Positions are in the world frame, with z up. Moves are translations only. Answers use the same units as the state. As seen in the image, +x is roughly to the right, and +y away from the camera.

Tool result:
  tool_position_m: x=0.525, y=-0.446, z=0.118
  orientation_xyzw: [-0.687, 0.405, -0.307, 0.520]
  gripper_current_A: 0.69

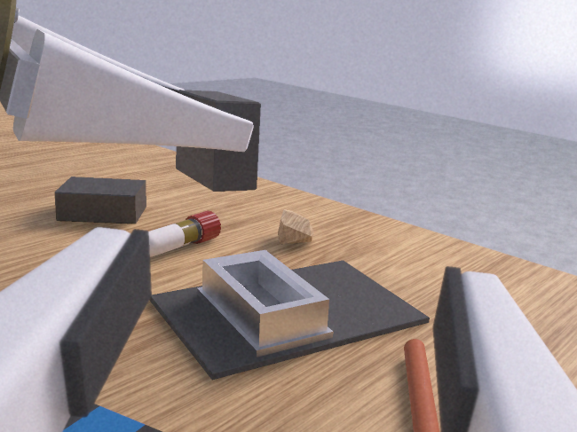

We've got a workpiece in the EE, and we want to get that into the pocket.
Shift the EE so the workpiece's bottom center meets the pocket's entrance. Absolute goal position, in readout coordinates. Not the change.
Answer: x=0.547, y=-0.444, z=0.072
